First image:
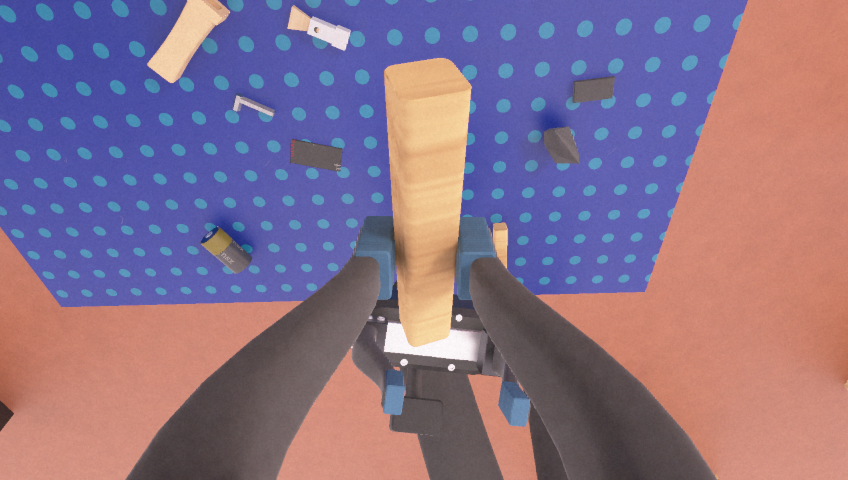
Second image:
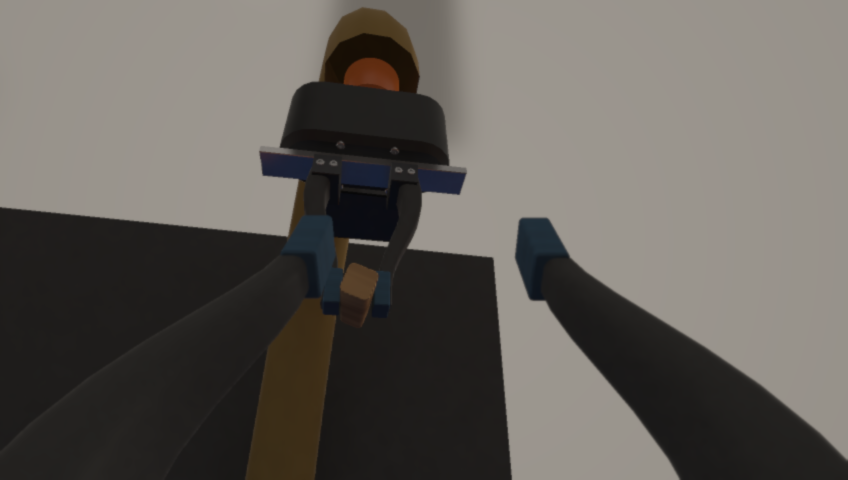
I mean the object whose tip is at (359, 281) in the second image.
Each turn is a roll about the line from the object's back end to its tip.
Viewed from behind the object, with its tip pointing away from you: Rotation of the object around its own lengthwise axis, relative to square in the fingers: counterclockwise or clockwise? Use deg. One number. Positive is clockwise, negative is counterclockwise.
-19
